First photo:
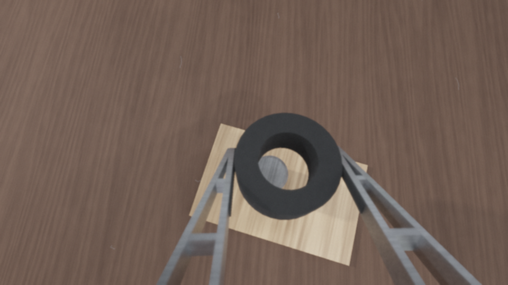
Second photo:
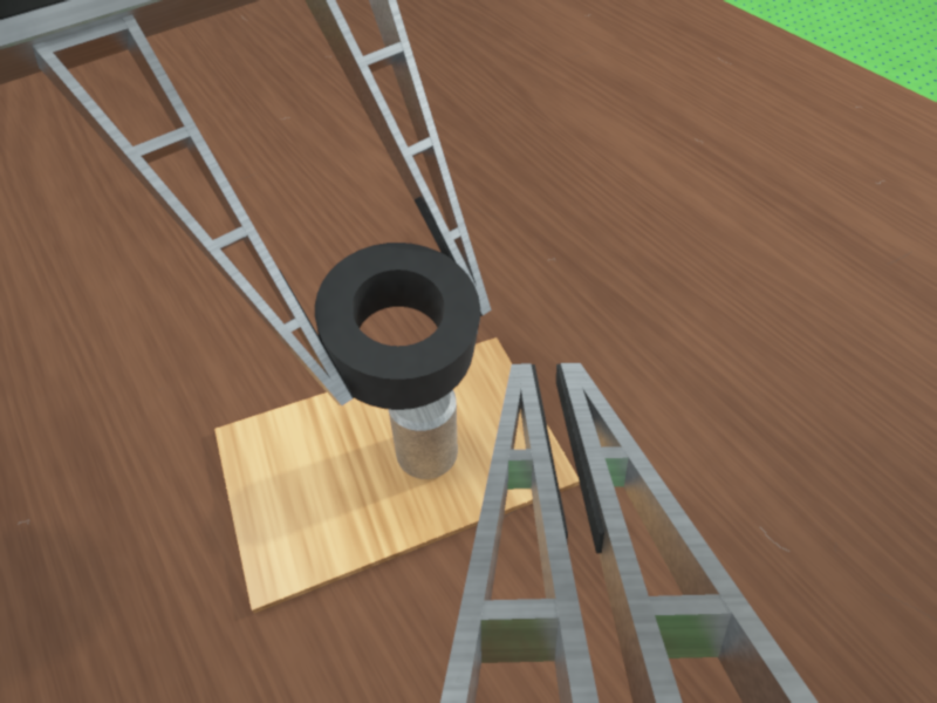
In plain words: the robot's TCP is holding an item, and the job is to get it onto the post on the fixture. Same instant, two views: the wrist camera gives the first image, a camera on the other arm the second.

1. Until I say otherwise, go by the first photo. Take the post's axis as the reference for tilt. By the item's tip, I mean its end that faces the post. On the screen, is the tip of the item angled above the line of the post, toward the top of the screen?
No
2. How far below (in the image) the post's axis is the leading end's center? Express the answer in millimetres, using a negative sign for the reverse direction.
3
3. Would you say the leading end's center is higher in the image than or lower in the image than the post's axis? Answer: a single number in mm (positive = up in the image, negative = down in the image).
-3
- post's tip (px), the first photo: (269, 173)
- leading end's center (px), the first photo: (282, 172)
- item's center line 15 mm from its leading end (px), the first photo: (286, 163)
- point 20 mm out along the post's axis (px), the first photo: (272, 169)
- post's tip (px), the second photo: (421, 398)
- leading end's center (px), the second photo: (398, 341)
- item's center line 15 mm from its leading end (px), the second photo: (398, 315)
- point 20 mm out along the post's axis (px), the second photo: (418, 364)
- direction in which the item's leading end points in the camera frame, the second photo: [-0.09, 0.51, 0.86]
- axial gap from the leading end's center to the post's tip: 32 mm
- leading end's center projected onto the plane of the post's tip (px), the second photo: (406, 399)
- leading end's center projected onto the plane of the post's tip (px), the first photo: (276, 177)
